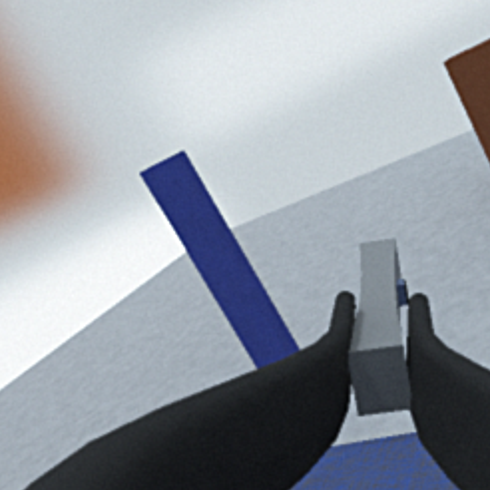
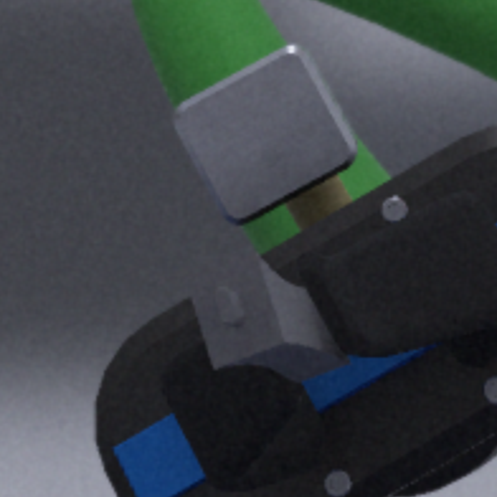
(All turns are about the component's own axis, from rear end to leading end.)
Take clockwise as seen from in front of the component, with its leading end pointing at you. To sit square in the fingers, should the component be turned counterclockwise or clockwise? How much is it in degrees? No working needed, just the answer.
10° counterclockwise
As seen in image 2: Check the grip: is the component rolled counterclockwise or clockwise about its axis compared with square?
Clockwise
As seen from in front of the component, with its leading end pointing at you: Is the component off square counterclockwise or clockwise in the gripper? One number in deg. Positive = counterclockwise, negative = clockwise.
-10
